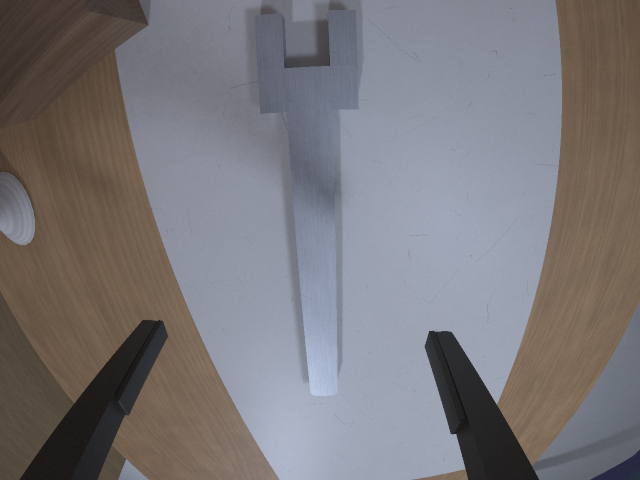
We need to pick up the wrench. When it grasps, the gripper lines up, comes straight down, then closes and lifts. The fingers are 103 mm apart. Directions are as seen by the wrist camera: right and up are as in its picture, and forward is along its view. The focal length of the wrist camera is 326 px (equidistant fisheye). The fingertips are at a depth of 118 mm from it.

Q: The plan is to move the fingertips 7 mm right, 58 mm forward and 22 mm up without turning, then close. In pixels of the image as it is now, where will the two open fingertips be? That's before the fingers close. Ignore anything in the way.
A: (221, 263) and (407, 268)

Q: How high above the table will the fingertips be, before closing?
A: 16 mm

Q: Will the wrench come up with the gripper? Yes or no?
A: No
